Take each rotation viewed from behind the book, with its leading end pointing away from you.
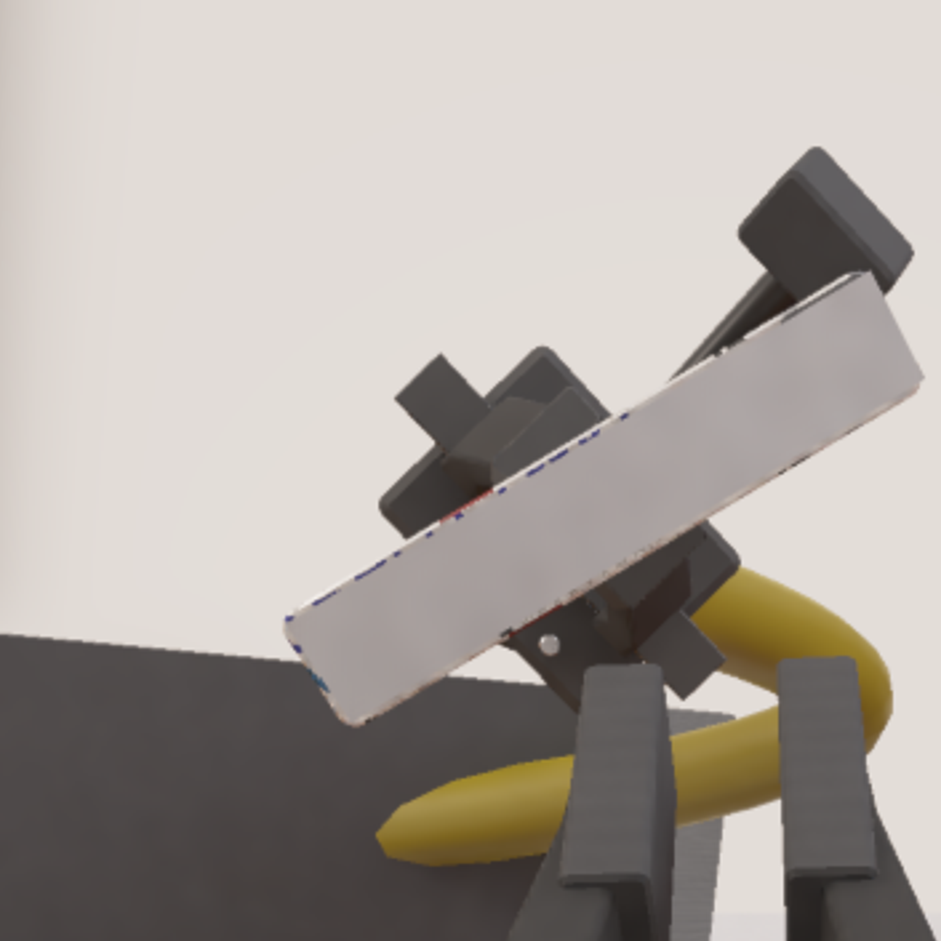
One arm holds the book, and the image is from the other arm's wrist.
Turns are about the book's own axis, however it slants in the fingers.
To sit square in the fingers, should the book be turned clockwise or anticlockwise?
Clockwise
